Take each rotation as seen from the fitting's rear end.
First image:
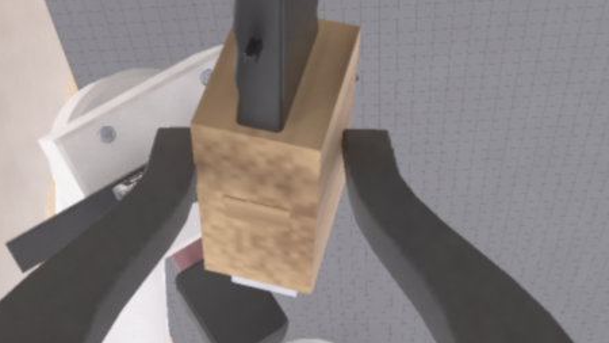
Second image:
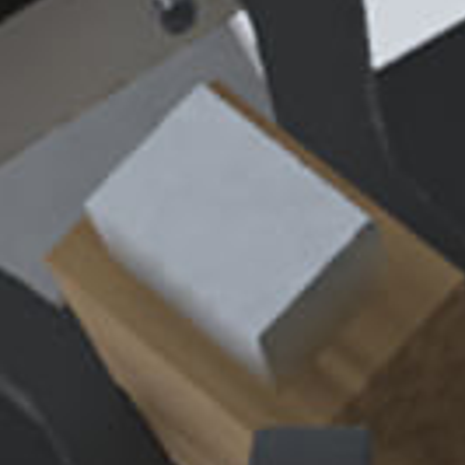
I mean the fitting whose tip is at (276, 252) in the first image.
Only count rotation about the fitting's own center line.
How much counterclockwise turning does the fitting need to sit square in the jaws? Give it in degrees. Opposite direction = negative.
15

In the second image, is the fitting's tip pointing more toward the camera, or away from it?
toward
